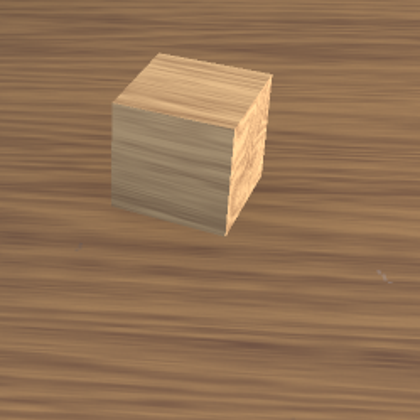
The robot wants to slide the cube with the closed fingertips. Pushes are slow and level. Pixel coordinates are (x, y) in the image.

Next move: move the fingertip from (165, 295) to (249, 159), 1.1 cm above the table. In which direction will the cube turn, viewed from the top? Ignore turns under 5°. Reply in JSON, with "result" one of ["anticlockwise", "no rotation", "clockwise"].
{"result": "anticlockwise"}
